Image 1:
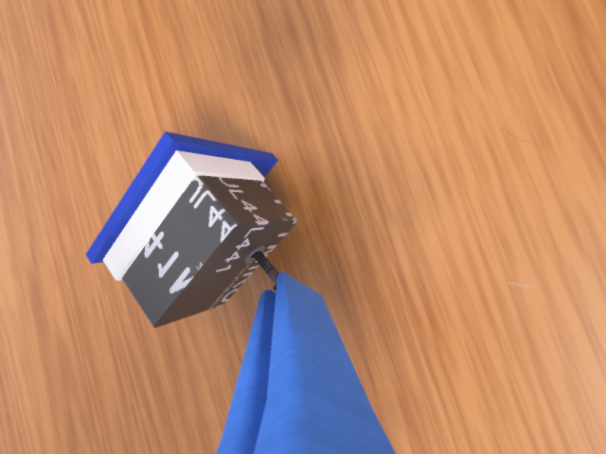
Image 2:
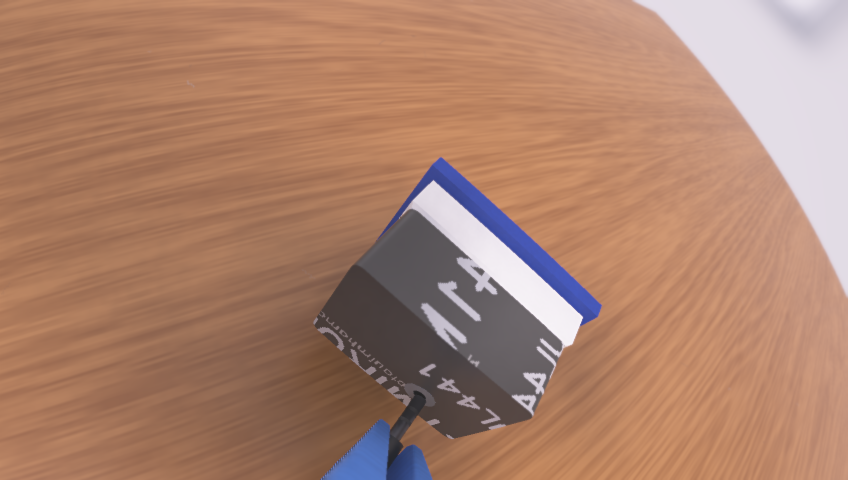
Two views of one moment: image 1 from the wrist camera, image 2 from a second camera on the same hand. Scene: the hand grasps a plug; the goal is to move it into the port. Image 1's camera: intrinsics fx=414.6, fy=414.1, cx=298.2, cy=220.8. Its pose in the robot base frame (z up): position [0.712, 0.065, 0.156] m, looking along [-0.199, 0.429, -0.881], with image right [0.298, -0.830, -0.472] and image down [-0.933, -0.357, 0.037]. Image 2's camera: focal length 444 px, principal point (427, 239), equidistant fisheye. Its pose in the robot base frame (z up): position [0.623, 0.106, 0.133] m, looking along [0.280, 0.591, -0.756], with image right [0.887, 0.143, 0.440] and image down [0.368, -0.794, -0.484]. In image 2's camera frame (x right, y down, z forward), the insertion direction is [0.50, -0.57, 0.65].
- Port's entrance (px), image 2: (419, 395)
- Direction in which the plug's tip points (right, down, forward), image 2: [0.50, -0.57, 0.65]
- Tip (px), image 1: (256, 253)
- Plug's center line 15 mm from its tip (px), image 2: (389, 443)
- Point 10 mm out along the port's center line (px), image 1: (271, 275)
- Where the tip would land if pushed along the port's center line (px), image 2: (421, 397)
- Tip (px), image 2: (421, 397)
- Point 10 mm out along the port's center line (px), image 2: (398, 425)
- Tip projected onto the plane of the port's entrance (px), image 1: (256, 253)
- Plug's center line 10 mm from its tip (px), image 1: (273, 274)
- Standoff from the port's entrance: 0.2 mm
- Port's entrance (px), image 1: (255, 254)
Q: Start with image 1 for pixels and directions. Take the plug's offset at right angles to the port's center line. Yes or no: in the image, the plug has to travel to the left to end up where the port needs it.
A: Yes
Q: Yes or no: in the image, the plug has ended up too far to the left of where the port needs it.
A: No
